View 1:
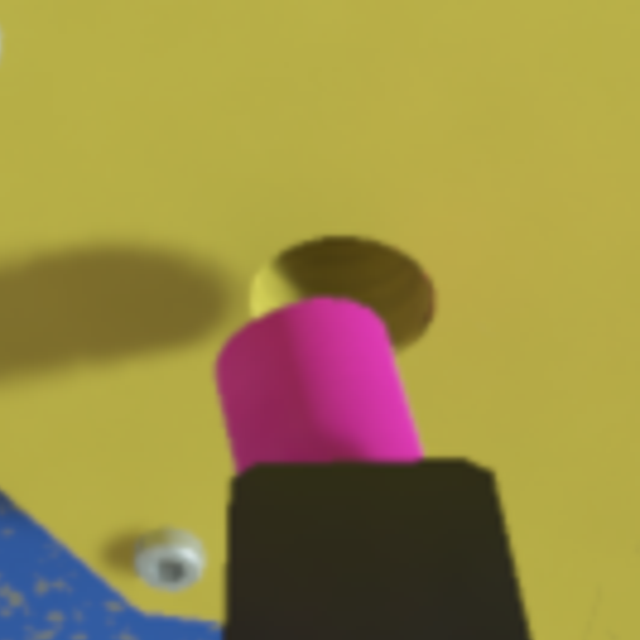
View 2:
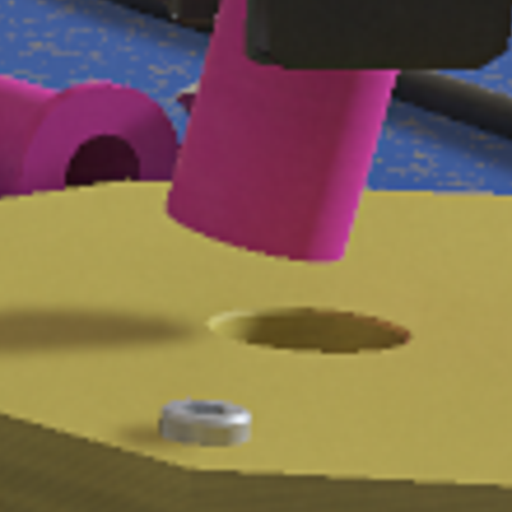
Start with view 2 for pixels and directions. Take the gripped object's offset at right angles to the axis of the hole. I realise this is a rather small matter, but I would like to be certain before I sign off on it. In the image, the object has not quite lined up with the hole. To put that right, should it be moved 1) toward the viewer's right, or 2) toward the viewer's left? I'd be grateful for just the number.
1

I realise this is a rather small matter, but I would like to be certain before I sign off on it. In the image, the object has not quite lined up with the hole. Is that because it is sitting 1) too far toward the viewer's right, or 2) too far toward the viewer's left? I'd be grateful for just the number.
2

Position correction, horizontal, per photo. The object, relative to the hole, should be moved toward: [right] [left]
Right

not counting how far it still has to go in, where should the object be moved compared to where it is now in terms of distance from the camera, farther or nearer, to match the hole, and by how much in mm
nearer, 2 mm

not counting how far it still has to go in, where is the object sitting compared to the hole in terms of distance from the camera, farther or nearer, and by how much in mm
farther, 2 mm

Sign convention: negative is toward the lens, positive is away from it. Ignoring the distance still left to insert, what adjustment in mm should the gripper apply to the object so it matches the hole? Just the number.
-2

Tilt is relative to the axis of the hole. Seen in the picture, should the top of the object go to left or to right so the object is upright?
left

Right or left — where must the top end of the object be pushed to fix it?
It must be pushed to the left.
